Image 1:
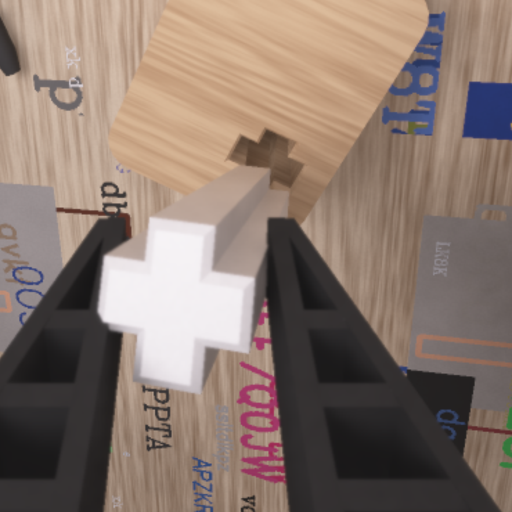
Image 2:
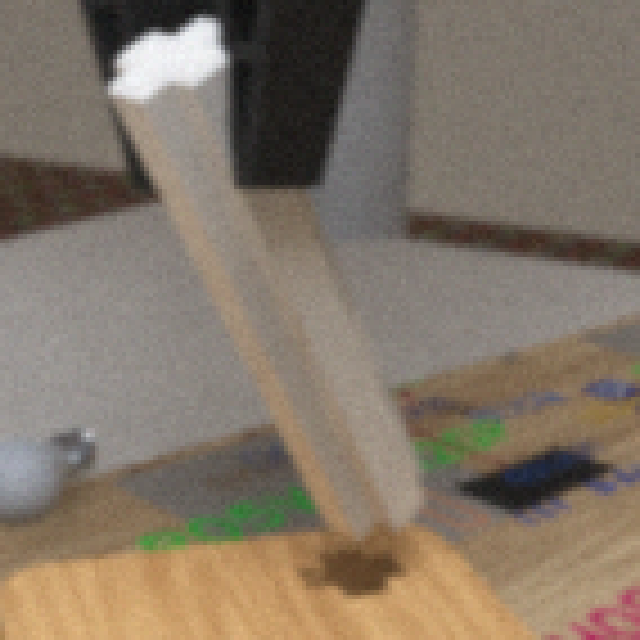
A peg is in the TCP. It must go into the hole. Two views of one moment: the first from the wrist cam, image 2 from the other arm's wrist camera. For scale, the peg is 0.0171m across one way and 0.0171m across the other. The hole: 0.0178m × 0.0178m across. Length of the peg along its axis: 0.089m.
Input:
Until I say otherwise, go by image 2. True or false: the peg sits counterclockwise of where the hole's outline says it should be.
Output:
True.

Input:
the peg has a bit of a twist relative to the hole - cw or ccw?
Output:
ccw

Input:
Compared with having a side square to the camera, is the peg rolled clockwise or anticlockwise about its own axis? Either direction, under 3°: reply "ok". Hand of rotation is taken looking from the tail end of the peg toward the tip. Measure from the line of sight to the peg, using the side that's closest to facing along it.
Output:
anticlockwise

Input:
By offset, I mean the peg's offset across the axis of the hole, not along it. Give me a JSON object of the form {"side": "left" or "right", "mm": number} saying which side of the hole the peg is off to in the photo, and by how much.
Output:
{"side": "right", "mm": 3.7}

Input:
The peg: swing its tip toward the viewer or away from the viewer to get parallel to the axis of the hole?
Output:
toward
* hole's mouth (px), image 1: (266, 164)
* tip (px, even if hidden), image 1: (252, 202)
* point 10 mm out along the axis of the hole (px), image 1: (263, 188)
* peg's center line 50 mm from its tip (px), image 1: (223, 240)
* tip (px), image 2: (377, 502)
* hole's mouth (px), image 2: (354, 568)
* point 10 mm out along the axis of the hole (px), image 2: (355, 515)
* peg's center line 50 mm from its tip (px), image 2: (276, 281)
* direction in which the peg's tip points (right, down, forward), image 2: [0.28, 0.72, 0.64]
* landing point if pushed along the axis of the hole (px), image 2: (375, 569)
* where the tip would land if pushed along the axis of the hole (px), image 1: (256, 172)
